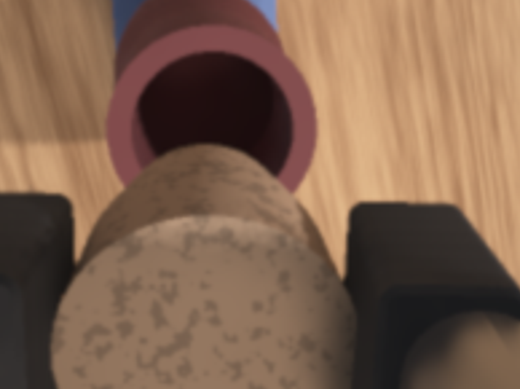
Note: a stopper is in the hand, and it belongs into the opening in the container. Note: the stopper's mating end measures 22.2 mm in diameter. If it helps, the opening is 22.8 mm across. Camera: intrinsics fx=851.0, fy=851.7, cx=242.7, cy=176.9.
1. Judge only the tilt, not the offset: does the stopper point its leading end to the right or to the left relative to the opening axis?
right
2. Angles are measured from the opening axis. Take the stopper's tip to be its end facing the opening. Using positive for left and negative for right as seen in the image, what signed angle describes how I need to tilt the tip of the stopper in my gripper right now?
2°
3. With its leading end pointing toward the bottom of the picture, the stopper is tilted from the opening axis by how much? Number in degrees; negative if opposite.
-6
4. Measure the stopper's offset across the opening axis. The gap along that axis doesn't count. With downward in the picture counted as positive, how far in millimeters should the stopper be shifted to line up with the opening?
-2.0 mm
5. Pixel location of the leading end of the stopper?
[204, 222]
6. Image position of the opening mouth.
[212, 132]
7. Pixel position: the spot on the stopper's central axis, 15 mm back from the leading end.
[206, 295]
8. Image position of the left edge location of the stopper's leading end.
[122, 223]
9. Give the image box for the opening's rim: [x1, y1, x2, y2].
[131, 51, 293, 209]
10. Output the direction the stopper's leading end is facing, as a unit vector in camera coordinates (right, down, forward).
[-0.05, -0.37, 0.93]
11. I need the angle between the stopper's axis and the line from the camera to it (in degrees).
25
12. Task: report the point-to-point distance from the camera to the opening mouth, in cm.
11.9 cm
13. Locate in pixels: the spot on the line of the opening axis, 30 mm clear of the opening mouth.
[225, 194]
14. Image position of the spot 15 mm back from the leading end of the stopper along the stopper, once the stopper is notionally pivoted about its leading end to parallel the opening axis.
[210, 278]
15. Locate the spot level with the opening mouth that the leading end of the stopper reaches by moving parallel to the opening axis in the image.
[195, 146]
